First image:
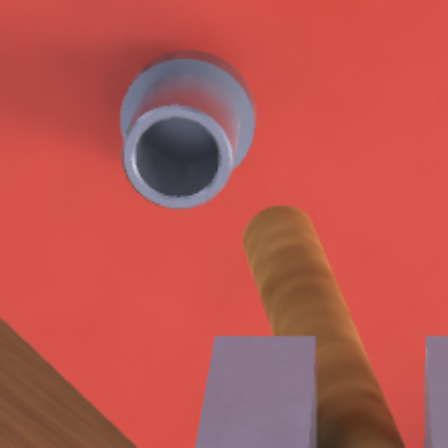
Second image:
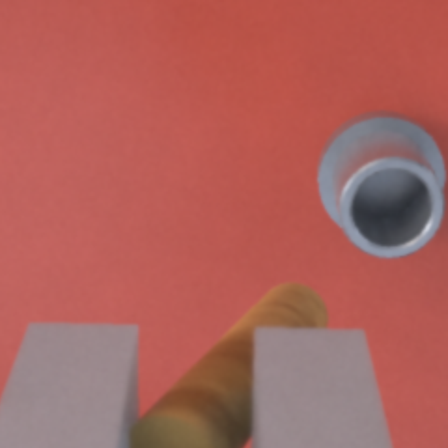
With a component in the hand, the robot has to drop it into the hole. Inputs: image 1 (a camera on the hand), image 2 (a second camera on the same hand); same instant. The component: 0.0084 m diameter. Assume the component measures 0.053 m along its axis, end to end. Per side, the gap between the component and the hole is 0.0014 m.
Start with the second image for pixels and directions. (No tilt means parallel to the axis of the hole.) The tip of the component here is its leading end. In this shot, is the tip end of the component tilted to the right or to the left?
It's tilted to the right.
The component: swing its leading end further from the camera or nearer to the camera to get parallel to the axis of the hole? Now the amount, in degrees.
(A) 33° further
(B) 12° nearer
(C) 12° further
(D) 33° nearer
B
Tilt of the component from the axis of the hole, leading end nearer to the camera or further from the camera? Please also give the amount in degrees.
Further, 12°
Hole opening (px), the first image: x=176, y=158
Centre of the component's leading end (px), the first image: x=278, y=237
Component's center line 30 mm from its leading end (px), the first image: x=336, y=390
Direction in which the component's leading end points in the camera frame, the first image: [-0.24, -0.48, 0.84]
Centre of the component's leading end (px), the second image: x=292, y=317
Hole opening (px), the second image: x=392, y=209
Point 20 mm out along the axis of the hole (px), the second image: x=409, y=259
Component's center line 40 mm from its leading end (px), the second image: x=206, y=418
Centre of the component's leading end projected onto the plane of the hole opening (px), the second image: x=283, y=227
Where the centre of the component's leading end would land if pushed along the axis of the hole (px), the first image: x=290, y=138
